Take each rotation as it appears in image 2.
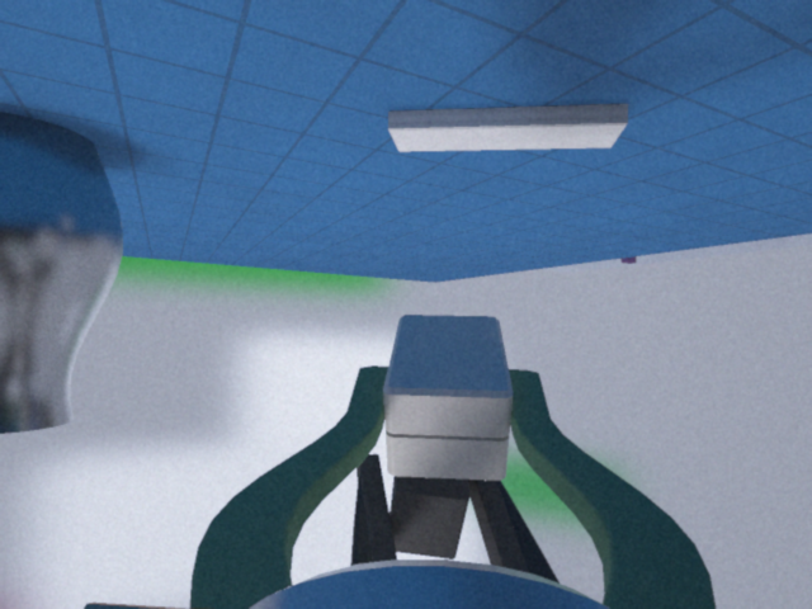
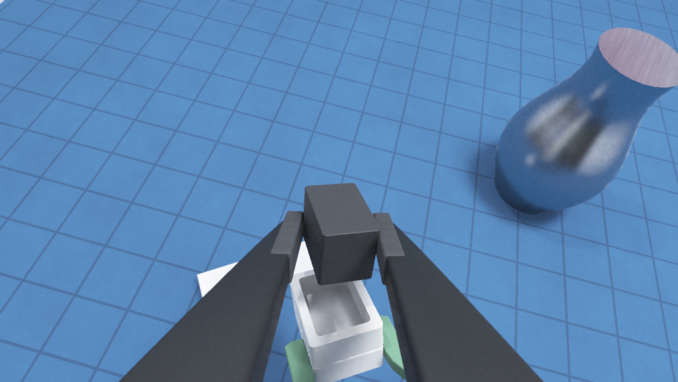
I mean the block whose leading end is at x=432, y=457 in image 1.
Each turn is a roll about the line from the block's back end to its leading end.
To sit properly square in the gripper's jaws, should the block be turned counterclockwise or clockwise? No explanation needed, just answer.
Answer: clockwise

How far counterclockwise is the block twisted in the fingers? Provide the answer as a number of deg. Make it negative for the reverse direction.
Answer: 16

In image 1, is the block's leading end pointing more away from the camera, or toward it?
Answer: toward
